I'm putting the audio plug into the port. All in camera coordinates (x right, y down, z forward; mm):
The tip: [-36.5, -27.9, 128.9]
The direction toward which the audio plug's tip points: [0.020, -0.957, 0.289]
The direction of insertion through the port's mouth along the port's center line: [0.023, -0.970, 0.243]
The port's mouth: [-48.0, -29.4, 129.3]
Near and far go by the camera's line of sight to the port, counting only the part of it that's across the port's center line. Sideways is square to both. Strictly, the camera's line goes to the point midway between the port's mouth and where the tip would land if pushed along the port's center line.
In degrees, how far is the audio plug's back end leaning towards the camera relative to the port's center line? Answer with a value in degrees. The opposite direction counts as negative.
3

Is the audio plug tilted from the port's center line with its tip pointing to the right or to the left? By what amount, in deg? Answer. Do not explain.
Right, 1°

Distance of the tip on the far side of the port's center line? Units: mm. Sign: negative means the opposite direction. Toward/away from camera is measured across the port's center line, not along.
-4.1

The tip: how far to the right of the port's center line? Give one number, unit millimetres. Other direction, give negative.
10.8
